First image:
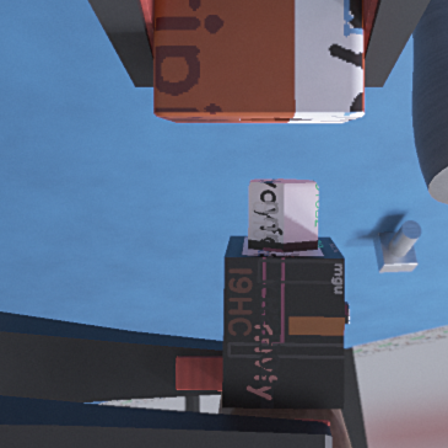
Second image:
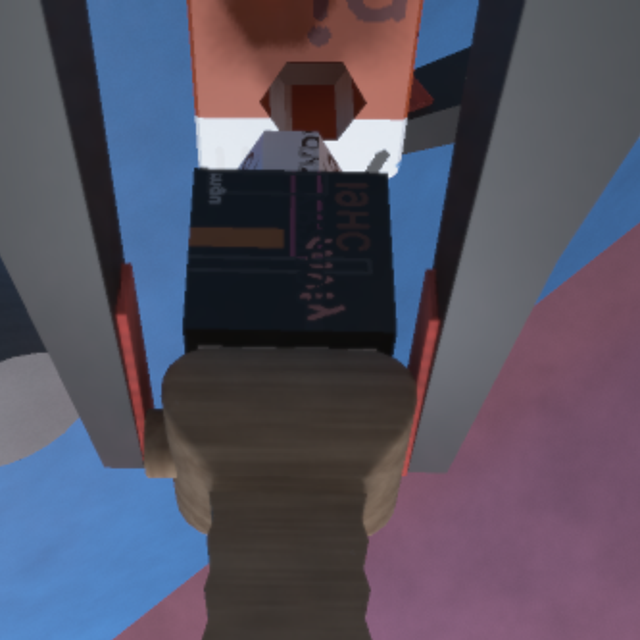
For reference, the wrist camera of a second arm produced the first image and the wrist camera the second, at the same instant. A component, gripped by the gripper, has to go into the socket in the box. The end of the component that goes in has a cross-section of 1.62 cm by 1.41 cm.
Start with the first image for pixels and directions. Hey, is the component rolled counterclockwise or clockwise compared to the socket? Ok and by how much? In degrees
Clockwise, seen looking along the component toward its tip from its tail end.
0°
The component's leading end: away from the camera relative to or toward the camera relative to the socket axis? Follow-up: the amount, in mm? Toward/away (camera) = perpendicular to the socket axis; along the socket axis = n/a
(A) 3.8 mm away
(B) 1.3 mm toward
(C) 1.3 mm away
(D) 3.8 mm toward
A
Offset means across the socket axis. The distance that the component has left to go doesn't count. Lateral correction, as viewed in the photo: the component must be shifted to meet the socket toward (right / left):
Left
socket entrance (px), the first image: (275, 119)
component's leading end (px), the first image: (282, 181)
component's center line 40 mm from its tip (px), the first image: (280, 375)
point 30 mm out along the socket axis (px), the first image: (276, 269)
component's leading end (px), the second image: (290, 167)
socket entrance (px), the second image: (313, 102)
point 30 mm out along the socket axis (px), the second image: (318, 245)
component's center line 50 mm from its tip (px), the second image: (288, 440)
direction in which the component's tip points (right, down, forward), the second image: [0.00, -0.87, 0.50]
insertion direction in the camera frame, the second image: [-0.02, -0.87, 0.49]
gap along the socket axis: 12.6 mm
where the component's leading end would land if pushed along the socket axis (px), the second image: (288, 110)
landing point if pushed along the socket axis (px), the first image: (282, 120)
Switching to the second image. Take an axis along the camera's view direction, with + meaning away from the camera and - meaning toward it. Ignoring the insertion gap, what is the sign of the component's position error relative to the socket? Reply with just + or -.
+
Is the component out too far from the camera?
Yes
